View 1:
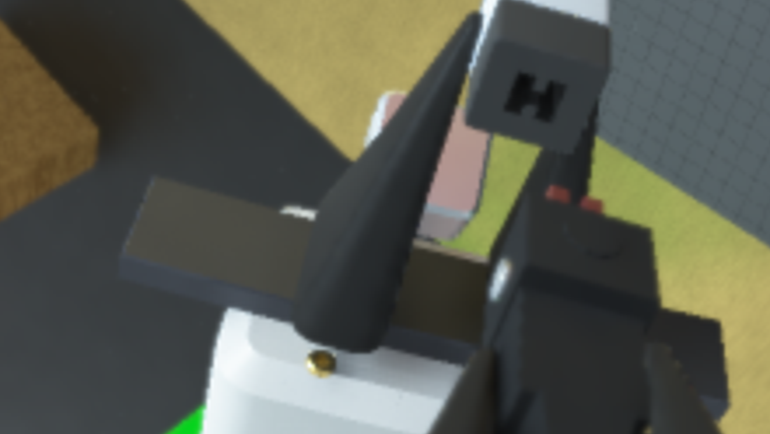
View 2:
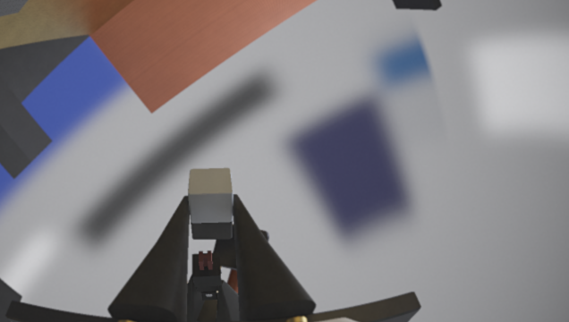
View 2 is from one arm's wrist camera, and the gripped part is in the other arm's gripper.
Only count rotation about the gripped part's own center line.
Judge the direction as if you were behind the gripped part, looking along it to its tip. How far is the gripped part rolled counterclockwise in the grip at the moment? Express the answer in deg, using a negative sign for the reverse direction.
-23

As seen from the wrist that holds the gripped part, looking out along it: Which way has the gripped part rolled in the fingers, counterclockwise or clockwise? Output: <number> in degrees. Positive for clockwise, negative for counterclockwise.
23
